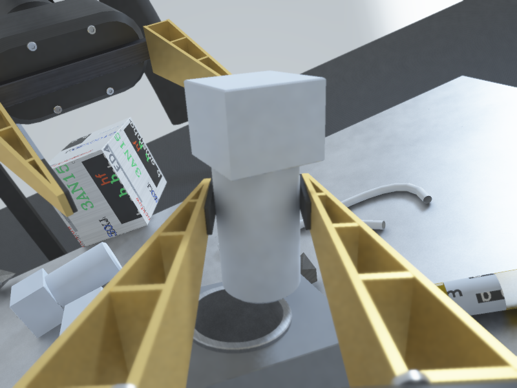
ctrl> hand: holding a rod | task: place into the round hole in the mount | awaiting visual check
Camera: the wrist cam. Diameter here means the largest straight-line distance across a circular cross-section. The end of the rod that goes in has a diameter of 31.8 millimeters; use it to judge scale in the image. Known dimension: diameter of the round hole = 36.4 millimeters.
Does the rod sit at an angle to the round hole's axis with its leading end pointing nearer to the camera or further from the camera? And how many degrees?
4° further

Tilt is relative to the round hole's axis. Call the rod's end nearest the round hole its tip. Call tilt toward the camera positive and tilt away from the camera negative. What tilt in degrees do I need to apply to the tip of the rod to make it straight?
+4°

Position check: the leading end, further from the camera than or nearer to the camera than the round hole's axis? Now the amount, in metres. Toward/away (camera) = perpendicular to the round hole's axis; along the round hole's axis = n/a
0.0106 m further

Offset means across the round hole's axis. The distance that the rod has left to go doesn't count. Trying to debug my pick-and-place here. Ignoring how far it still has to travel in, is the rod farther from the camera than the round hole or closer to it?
Farther

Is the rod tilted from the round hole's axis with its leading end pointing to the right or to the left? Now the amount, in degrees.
2° right

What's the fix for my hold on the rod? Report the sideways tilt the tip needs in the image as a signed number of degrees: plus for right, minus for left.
-2°
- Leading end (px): (261, 282)
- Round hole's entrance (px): (236, 312)
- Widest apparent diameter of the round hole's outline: 93 px
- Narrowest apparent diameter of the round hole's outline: 54 px
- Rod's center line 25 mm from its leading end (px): (258, 227)
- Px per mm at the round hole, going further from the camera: 1.5
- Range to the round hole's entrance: 16.8 cm
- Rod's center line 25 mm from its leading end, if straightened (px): (260, 226)
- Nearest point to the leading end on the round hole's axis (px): (236, 297)
